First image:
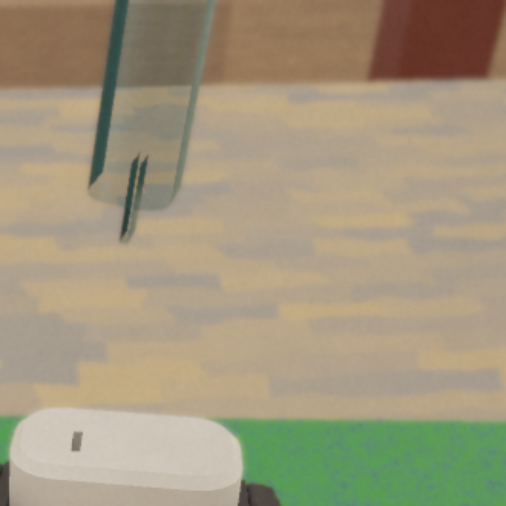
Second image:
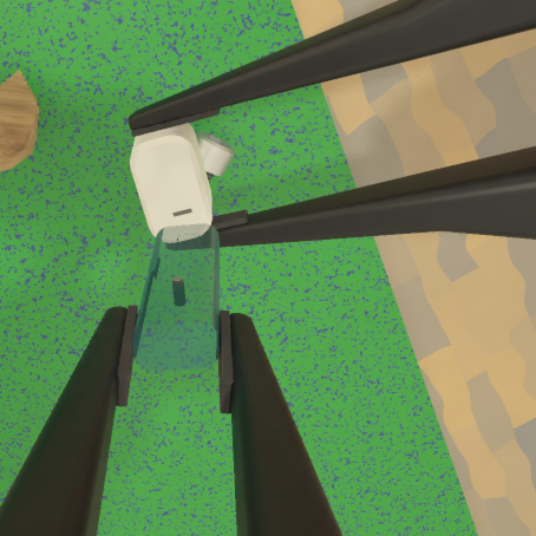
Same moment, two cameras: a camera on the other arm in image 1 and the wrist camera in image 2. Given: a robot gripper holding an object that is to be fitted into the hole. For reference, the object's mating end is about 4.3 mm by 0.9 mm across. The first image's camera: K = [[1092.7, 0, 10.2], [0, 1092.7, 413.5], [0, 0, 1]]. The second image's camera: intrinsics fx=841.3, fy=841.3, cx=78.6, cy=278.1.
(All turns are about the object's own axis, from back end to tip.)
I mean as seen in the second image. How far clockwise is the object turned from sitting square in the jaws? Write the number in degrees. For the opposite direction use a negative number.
-8
